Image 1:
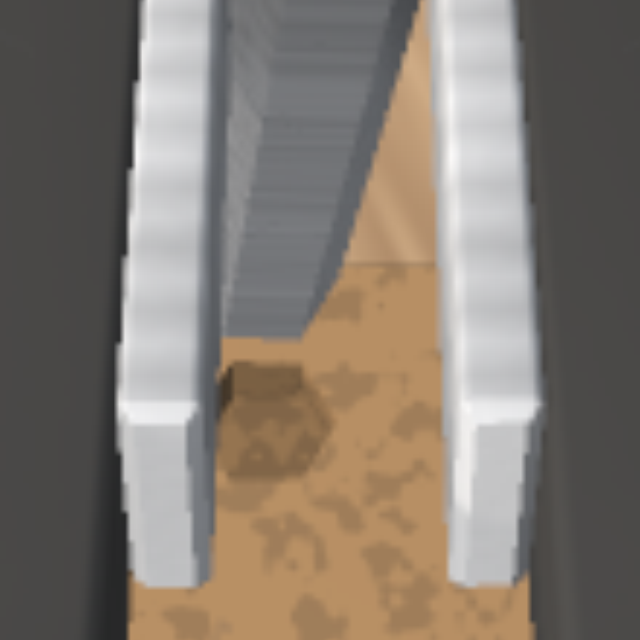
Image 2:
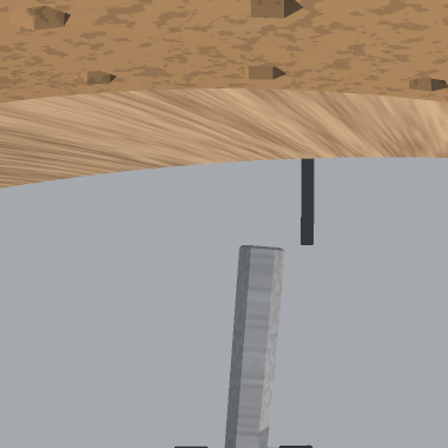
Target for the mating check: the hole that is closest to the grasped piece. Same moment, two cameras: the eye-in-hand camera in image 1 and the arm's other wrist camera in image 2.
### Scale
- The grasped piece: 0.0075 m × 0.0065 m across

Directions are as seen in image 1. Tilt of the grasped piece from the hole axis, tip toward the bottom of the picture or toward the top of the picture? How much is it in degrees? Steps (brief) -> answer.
Tip at (262, 278)
30 mm back along its center line: (309, 54)
If it were straight, that would be at (262, 54)
The difference has a component of 0.7 px toward the top of the picture
At about 23.59 px/mm, that's 0.7 / 23.59 = 0.0 mm
Its tail end leans asin(0.0 / 30) = 0° that way
Answer: 0 degrees

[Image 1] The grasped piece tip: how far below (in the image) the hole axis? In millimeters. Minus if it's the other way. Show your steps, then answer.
Tip at (262, 278), hole at (266, 420)
Gap along the axis ≈ 29.6 mm
Pushed straight in, it lands at (261, 424)
Its miss has a component of 3.3 px toward the bottom of the picture
Scale that way ≈ 16.19 px/mm
Offset = 3.3 / 16.19 = 0.2 mm
Answer: 0.2

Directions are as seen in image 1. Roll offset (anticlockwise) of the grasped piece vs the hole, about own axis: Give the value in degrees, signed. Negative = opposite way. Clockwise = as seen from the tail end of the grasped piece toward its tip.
0

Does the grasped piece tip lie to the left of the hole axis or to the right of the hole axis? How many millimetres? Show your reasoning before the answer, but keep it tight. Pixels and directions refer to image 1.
Tip at (262, 278), hole at (266, 420)
Gap along the axis ≈ 29.6 mm
Pushed straight in, it lands at (261, 424)
Its miss has a component of 5.1 px to the left
Scale that way ≈ 17.06 px/mm
Offset = 5.1 / 17.06 = 0.3 mm
Answer: 0.3 mm left

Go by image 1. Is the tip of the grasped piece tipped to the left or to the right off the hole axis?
left

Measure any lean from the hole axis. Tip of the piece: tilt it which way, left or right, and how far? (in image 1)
3° to the right
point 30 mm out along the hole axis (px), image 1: (268, 272)
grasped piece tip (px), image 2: (262, 246)
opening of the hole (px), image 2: (261, 73)
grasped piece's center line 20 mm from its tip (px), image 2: (252, 365)
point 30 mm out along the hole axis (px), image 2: (260, 248)
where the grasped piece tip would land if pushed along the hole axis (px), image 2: (263, 72)
